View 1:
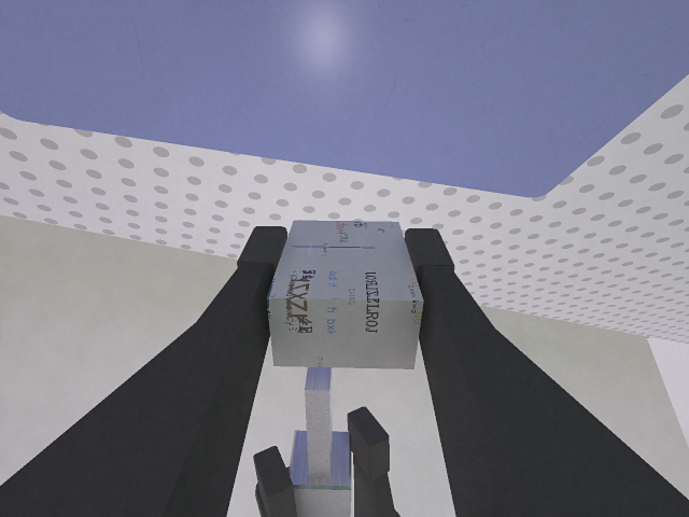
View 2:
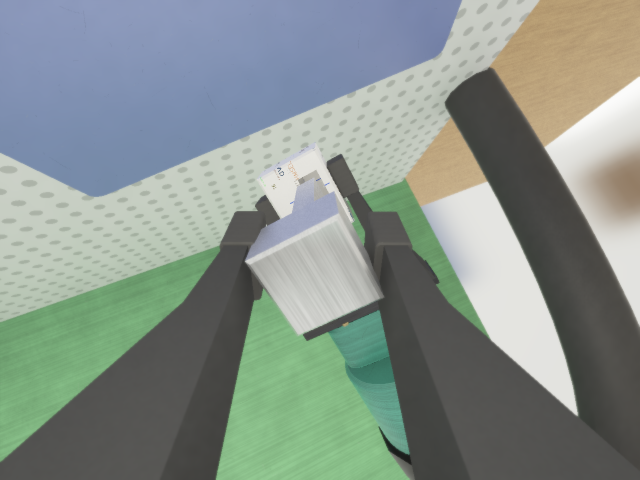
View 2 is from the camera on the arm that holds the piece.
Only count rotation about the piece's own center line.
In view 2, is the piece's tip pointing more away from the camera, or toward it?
Away
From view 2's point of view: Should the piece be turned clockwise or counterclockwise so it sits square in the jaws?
Clockwise
